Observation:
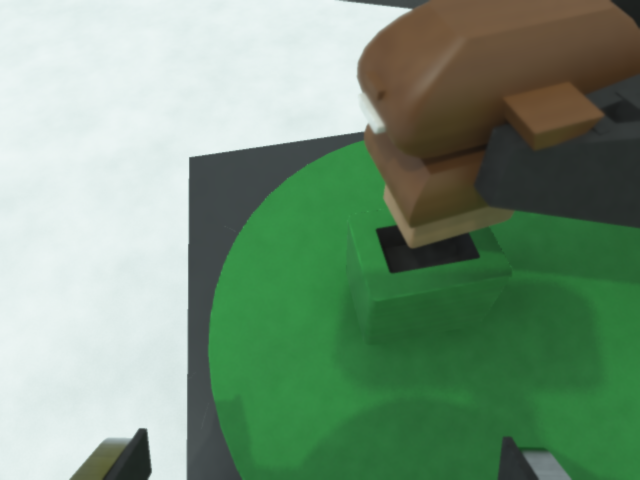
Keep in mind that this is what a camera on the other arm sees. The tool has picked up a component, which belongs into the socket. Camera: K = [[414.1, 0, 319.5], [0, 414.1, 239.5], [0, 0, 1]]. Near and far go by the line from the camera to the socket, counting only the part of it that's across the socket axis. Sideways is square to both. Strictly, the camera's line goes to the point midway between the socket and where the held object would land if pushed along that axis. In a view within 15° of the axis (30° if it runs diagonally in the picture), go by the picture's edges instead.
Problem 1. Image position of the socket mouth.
(426, 242)
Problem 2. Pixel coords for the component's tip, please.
(444, 210)
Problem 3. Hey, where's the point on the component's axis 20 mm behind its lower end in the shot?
(470, 140)
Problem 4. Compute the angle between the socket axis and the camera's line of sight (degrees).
37
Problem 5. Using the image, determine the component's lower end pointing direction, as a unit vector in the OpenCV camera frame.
[0.02, 0.56, 0.83]
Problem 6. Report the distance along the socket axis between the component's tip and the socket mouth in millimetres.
18 mm
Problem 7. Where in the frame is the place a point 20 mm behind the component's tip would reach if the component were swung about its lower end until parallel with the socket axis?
(468, 137)
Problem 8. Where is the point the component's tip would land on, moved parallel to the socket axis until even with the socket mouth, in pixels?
(429, 256)
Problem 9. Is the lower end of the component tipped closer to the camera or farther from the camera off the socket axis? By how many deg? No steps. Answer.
2° farther
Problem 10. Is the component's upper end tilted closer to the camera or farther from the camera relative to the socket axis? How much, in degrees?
2° closer
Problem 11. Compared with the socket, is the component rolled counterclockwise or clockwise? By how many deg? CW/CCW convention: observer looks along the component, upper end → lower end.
7° counterclockwise
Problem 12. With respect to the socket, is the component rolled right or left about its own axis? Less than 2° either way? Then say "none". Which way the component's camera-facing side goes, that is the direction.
right
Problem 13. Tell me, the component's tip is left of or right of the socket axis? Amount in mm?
2 mm right
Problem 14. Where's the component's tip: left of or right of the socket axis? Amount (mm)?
2 mm right
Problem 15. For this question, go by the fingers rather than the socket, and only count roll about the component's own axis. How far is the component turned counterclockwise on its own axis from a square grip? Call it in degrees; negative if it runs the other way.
0
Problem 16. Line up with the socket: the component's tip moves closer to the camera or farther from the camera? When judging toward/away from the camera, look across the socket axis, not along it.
farther
